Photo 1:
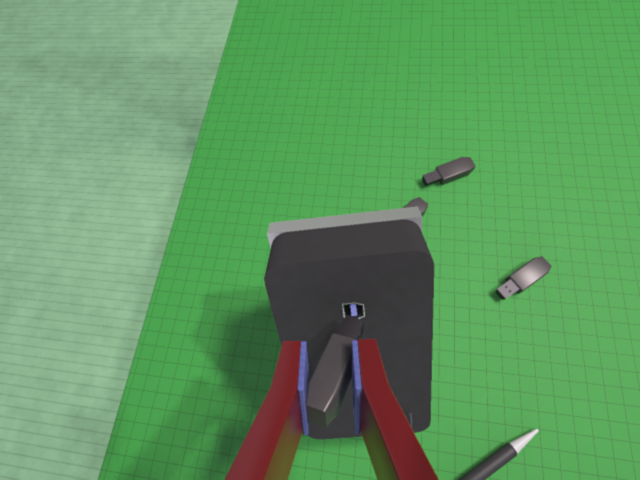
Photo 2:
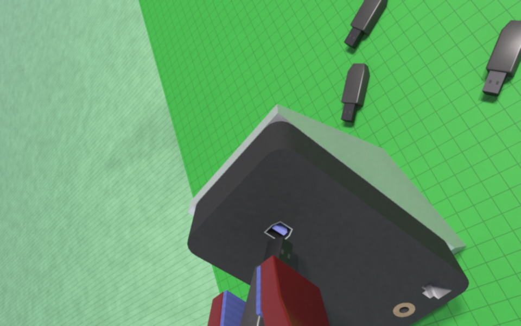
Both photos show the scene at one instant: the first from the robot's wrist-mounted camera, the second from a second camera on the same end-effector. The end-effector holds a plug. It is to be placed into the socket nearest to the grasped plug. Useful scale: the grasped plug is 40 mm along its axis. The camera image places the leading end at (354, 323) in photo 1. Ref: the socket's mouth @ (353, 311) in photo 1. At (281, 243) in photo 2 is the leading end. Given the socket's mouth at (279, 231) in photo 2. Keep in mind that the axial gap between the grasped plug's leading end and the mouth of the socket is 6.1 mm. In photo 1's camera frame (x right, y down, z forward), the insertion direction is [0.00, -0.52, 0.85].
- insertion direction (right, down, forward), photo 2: [0.00, -0.52, 0.85]
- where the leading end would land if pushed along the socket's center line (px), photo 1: (353, 312)
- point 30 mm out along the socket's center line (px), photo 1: (359, 373)
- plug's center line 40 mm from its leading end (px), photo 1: (315, 416)
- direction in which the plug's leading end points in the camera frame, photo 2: [0.23, -0.73, 0.64]
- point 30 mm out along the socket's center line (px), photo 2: (283, 291)
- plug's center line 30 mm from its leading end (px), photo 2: (265, 319)
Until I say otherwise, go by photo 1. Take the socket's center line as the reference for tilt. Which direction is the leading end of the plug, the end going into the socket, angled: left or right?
right
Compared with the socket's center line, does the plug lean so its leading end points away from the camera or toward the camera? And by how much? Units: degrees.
toward, 1.1°
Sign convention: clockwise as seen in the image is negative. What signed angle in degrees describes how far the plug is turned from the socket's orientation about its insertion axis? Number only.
-5.3
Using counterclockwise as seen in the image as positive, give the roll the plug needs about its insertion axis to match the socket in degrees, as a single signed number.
5.3
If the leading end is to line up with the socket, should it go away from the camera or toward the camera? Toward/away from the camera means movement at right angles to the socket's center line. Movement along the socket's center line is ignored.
toward
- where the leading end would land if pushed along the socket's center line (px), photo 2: (281, 232)
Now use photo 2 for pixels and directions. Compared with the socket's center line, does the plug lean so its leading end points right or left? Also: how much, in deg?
right, 14.2°
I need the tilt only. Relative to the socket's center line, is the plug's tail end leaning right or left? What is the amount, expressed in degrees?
left, 14.2°
